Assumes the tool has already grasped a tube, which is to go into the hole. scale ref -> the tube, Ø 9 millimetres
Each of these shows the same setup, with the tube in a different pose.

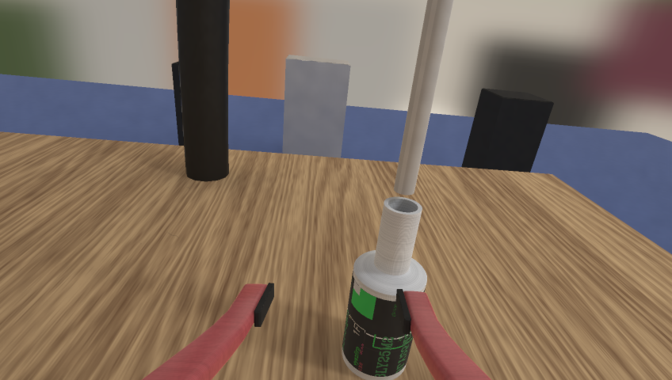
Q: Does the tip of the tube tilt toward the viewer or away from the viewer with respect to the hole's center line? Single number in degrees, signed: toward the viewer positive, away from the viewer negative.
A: 0
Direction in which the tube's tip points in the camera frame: [-0.10, 0.90, 0.43]

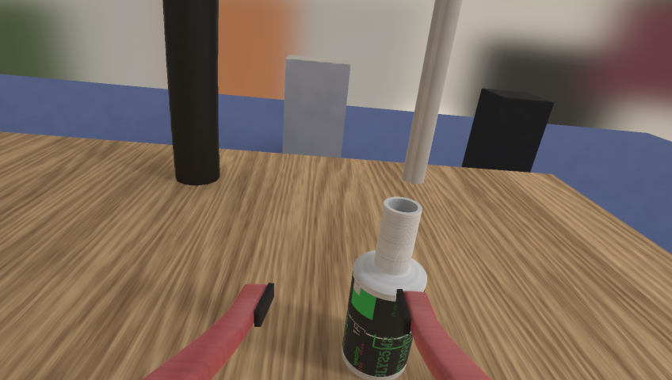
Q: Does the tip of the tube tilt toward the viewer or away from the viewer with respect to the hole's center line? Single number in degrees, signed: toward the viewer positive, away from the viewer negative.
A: 0
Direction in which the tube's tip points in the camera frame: [-0.10, 0.90, 0.42]

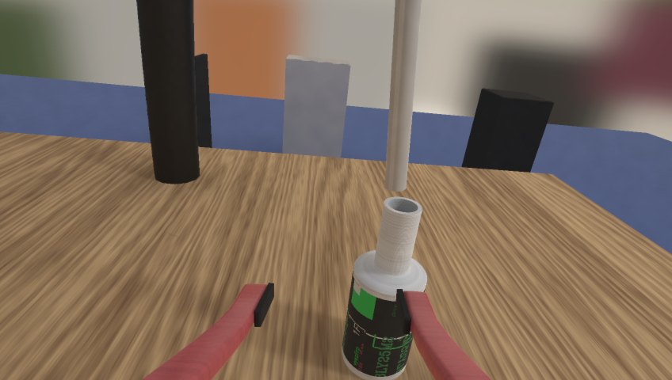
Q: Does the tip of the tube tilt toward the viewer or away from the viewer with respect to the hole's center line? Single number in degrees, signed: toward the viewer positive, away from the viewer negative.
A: -2
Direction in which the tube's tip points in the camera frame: [0.00, 0.90, 0.44]

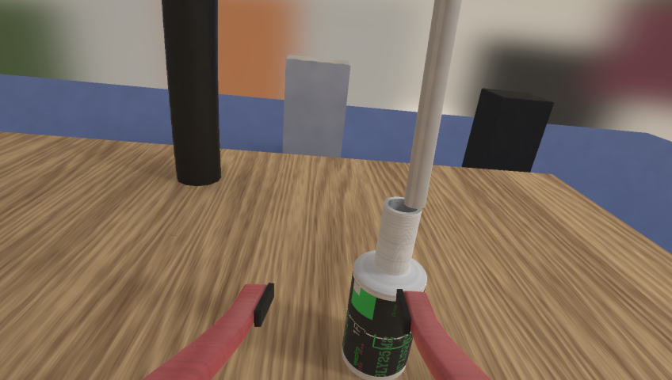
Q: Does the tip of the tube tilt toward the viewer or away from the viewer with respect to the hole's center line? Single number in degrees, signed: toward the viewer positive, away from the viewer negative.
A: 0
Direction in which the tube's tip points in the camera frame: [-0.07, 0.91, 0.41]

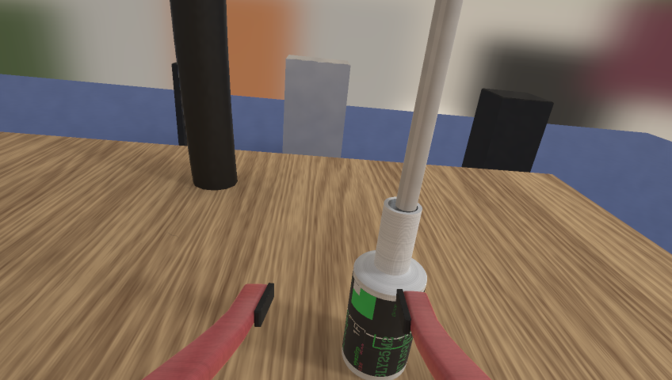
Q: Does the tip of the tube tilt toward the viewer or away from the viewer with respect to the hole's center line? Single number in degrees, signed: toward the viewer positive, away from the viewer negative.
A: 0
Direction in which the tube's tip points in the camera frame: [-0.11, 0.89, 0.43]

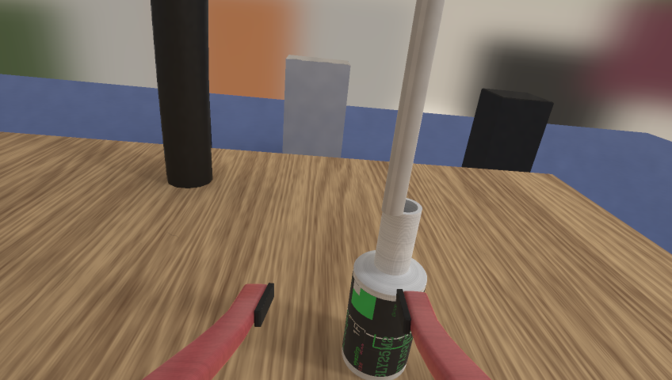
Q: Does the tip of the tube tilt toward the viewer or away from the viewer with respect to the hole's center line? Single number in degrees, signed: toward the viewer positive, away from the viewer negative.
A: 0
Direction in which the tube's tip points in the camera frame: [-0.10, 0.90, 0.43]

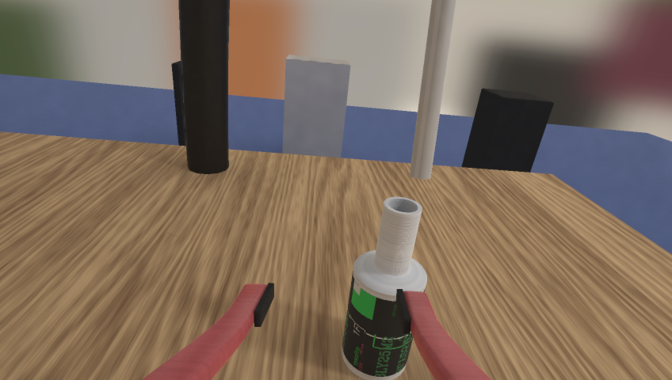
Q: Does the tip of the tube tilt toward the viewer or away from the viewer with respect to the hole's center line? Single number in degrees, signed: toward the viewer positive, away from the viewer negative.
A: 8
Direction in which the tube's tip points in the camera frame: [-0.07, 0.96, 0.28]

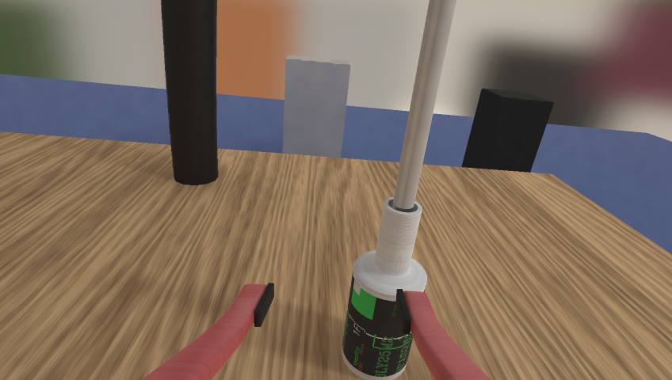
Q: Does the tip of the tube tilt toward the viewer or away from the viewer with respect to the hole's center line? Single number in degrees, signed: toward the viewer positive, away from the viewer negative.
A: 0
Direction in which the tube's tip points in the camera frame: [-0.10, 0.90, 0.43]
